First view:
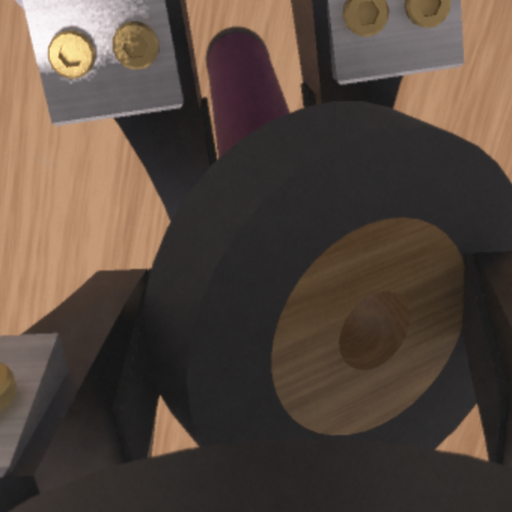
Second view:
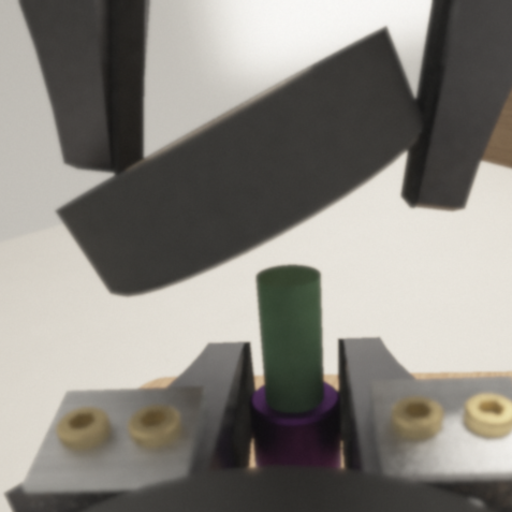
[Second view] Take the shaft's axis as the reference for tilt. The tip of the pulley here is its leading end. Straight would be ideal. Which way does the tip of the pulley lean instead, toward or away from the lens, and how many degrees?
Toward the lens, 4°
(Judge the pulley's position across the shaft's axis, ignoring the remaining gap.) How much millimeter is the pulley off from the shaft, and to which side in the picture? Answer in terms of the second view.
3.1 mm to the left
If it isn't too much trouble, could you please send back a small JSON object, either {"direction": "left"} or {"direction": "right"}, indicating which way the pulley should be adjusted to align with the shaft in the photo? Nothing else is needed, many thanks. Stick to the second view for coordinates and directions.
{"direction": "right"}
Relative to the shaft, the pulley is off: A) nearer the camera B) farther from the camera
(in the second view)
B
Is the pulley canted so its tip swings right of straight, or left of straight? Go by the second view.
Right
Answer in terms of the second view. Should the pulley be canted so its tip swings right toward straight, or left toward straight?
Left
